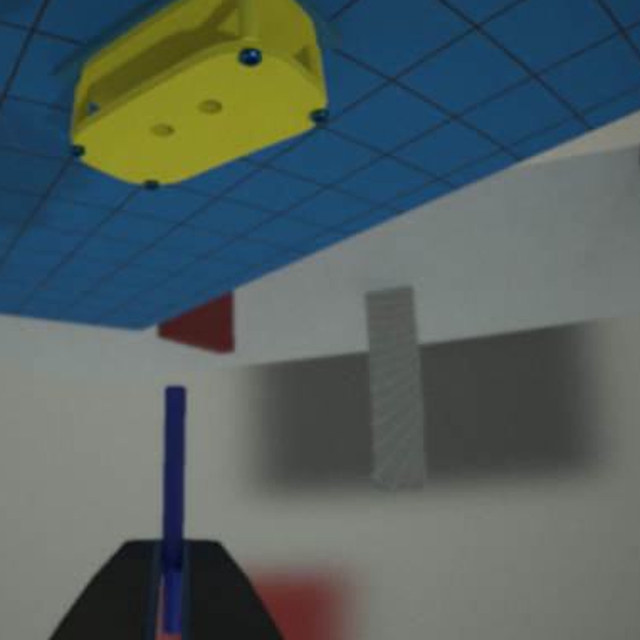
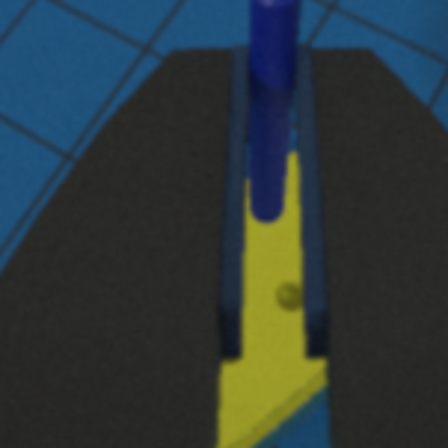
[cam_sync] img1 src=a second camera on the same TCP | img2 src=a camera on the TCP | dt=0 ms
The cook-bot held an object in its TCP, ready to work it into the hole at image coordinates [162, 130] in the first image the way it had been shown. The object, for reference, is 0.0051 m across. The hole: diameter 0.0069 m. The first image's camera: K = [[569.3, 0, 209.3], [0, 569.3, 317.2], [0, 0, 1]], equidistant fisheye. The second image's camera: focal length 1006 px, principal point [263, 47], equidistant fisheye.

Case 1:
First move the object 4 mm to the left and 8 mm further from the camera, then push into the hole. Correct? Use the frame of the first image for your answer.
Yes. It's already straight, so go ahead.
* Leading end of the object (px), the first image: [175, 386]
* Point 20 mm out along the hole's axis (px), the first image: [160, 191]
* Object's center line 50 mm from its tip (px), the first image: [172, 594]
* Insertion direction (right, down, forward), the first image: [-0.01, -0.97, 0.24]
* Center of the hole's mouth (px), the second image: [291, 296]
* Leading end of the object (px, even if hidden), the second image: [266, 208]
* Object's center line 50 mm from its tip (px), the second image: [273, 32]
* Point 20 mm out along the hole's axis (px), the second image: [293, 269]
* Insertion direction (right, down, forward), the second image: [0.01, 0.50, 0.87]
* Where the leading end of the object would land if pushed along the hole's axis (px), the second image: [269, 330]
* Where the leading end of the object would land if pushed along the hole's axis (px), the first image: [178, 115]
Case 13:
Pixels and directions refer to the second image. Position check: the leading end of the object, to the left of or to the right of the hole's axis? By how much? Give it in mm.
Left, 5 mm
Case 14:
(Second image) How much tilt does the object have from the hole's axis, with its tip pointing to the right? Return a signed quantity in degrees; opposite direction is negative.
-1
